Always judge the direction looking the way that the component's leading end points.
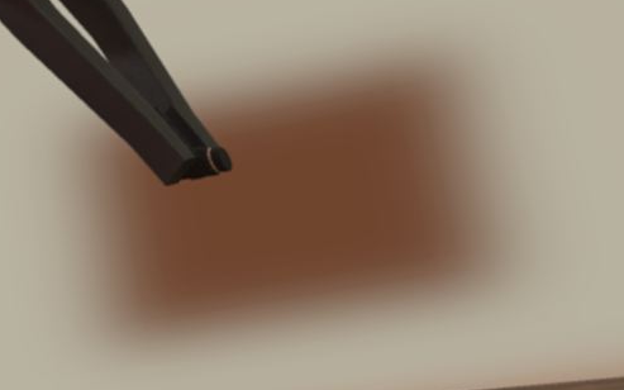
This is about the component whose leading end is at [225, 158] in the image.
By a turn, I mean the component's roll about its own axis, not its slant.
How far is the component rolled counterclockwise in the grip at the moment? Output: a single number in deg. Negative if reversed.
-32
